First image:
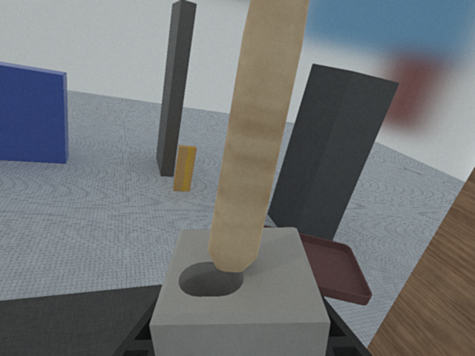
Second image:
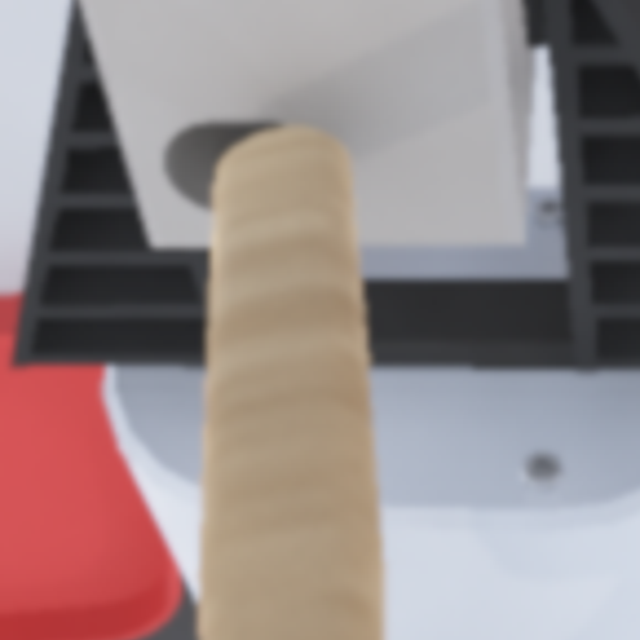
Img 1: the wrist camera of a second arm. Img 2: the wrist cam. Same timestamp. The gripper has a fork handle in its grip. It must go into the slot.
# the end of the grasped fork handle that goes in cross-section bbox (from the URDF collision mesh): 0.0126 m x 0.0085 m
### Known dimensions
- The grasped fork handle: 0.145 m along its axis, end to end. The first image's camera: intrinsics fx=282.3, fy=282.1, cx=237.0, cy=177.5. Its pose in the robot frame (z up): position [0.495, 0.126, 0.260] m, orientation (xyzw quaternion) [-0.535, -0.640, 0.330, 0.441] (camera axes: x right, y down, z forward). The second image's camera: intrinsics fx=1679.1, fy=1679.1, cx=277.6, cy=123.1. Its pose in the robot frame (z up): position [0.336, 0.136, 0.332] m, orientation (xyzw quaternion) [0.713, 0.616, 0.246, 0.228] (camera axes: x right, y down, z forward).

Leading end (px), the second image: (283, 151)
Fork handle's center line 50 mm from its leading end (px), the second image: (290, 534)
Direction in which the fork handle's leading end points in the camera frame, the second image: [-0.01, -0.51, 0.86]
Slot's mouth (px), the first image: (211, 277)

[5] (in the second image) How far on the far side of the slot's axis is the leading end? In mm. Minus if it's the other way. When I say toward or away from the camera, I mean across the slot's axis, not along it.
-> -4.3

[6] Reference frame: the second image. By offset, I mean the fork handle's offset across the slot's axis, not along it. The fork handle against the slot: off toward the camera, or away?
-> toward the camera
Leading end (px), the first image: (229, 266)
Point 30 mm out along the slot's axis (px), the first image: (203, 163)
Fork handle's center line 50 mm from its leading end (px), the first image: (269, 57)
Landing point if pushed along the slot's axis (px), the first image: (229, 269)
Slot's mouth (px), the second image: (244, 168)
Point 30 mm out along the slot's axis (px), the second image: (181, 409)

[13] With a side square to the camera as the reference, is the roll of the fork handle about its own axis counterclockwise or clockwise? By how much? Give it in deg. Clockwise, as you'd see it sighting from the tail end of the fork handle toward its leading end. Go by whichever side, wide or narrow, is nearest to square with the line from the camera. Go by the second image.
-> Counterclockwise, 14 deg

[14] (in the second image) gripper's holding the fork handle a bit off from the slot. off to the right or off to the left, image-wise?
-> to the right

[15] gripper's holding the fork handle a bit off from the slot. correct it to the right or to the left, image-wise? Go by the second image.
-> to the left
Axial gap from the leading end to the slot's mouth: 1.0 mm

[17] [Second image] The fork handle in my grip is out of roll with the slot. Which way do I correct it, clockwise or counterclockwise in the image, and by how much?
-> Clockwise, by 6°.
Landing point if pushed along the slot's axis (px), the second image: (284, 144)

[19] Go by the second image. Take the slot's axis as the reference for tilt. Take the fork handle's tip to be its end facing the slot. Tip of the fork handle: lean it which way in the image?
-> Right

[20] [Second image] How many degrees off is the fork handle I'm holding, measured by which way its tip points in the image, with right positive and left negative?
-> -7°

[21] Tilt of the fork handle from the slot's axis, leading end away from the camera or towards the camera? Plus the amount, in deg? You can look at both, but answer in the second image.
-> Away, 12 deg

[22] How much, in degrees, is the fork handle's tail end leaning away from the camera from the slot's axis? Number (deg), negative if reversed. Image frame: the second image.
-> -12

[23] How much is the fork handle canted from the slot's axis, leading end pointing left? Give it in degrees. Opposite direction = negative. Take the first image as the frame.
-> +12

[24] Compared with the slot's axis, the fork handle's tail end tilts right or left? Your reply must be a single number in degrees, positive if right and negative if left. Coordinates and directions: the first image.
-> +12
